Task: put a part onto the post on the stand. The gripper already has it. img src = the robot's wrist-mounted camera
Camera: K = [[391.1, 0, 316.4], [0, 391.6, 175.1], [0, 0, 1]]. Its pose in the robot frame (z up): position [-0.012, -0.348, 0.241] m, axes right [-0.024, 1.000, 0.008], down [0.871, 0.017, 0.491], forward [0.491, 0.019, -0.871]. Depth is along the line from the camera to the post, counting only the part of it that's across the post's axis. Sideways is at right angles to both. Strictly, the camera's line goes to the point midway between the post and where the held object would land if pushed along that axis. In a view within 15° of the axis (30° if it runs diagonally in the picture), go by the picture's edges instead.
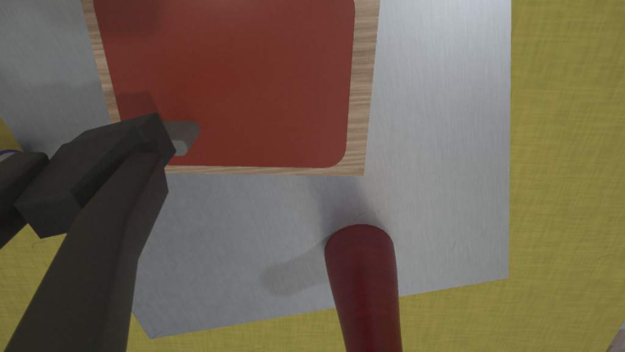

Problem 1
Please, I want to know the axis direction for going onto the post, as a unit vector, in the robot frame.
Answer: [0.00, 0.00, -1.00]
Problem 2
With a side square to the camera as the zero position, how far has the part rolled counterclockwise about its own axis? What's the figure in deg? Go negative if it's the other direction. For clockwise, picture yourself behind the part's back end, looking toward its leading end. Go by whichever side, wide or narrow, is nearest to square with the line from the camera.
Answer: -25
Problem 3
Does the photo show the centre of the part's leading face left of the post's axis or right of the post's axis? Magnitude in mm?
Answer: Left, 8.9 mm
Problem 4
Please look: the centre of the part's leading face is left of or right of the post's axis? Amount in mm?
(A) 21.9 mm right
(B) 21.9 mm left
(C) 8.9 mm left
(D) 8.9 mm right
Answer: C
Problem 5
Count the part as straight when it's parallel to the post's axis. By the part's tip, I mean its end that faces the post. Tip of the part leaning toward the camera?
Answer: Yes
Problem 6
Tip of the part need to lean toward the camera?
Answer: No
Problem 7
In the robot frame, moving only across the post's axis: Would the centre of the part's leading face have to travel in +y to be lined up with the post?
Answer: Yes
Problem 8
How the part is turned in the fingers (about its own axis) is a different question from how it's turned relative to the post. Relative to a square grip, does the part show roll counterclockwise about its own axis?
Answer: Yes
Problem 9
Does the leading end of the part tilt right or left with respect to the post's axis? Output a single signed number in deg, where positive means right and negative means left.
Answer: 1
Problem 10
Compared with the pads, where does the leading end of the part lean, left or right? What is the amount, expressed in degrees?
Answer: Right, 3 degrees
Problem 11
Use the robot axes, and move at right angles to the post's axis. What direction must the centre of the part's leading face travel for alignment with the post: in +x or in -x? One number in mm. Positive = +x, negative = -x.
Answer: 8.3
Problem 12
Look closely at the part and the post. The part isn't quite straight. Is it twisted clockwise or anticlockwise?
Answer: anticlockwise
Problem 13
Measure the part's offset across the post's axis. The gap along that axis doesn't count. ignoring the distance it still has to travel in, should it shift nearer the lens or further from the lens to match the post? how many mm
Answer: further from the lens, 2.9 mm
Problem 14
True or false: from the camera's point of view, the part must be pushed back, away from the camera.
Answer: True
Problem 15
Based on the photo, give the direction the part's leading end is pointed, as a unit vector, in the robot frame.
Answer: [-0.01, 0.04, -1.00]
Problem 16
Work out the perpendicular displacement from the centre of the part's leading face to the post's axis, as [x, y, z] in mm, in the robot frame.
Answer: [8.3, 4.4, 0.0]
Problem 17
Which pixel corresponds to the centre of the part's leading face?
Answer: (130, 141)
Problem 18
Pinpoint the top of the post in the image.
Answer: (162, 147)
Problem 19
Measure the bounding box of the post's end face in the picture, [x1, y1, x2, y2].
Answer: [137, 139, 187, 155]
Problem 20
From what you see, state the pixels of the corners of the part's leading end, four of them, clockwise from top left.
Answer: (82, 131), (157, 111), (177, 152), (106, 169)
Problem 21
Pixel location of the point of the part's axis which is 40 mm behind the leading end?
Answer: (57, 212)
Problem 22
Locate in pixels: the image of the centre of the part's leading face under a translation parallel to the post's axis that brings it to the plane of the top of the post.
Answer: (145, 126)
